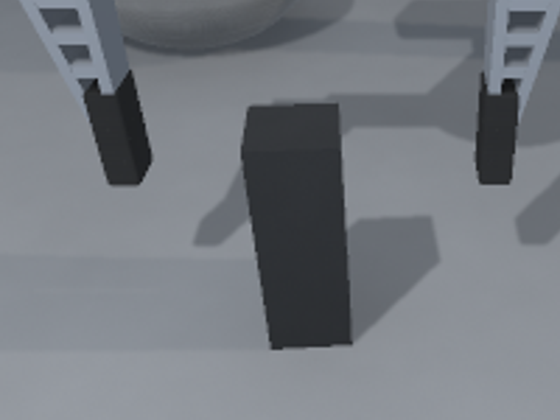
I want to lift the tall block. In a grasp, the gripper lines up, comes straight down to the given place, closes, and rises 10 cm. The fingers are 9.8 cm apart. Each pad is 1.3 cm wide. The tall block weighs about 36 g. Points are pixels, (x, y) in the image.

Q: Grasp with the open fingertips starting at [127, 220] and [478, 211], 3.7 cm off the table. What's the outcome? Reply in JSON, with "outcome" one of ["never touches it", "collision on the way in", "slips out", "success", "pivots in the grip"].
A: {"outcome": "success"}
